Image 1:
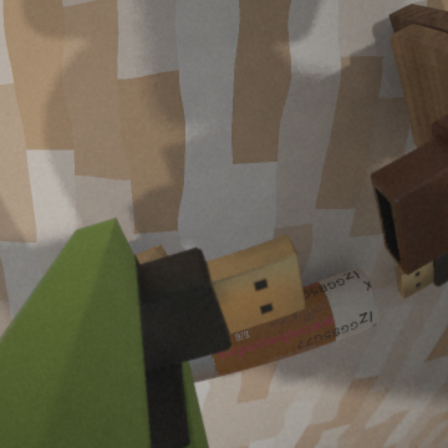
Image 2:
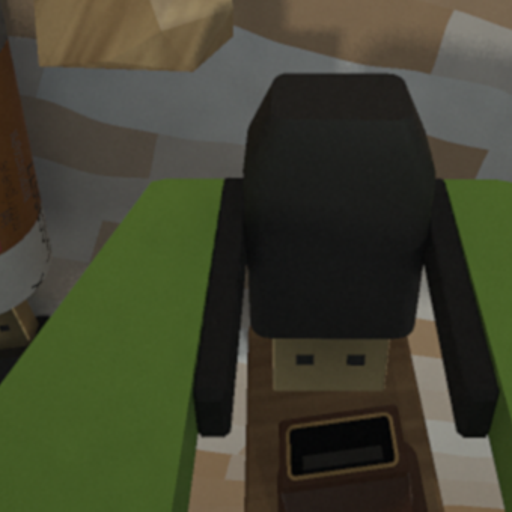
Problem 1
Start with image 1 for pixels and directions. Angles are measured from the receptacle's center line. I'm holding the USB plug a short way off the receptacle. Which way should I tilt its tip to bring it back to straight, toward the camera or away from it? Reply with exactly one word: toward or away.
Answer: toward
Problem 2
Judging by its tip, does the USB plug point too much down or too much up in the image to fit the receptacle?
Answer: down
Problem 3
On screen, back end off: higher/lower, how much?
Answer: Higher, 5°
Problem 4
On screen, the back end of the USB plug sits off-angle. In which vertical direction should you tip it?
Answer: Down
